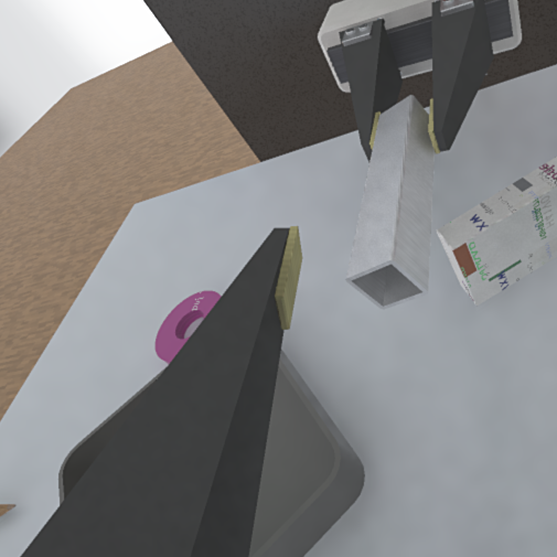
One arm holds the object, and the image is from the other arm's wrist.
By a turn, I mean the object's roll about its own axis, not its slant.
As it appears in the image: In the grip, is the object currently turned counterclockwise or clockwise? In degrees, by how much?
counterclockwise, 20°
